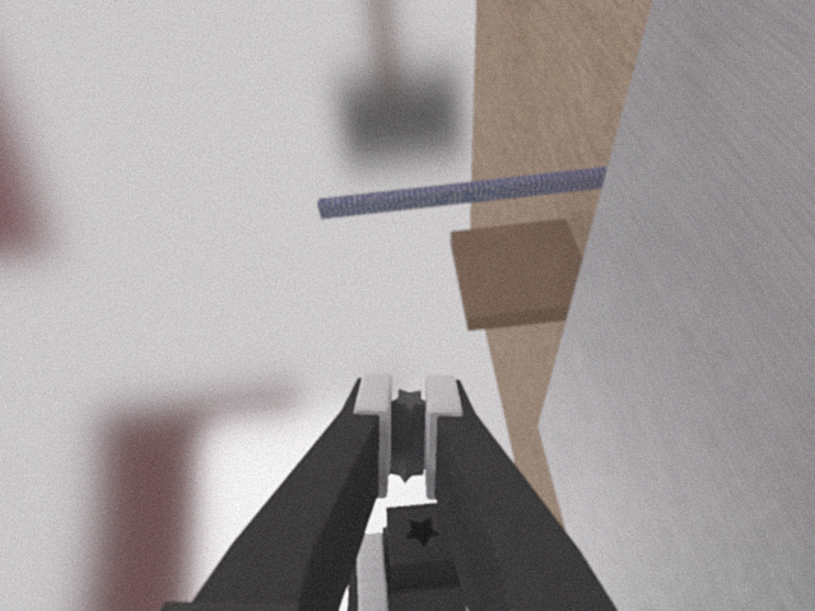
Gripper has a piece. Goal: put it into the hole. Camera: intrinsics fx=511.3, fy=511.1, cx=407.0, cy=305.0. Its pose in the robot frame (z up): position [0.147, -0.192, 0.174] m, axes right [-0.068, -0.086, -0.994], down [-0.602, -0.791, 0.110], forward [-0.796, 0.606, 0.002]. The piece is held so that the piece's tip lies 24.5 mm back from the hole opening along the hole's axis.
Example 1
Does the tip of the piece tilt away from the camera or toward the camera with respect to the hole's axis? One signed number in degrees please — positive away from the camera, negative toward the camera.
0
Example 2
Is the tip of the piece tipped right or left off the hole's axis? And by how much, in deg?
4° left
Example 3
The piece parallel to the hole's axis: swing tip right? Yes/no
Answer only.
yes
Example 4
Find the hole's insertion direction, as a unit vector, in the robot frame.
[-0.89, -0.45, 0.09]
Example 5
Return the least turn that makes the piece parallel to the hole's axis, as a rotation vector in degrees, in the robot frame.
[2, -3, 0]
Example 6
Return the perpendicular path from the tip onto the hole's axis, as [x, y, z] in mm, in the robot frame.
[-0.1, -0.7, -5.0]
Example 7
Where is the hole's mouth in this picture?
(422, 530)
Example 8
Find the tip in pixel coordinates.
(405, 471)
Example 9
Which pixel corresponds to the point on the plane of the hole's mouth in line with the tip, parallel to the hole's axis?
(406, 529)
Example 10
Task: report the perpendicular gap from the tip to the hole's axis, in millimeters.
5.0
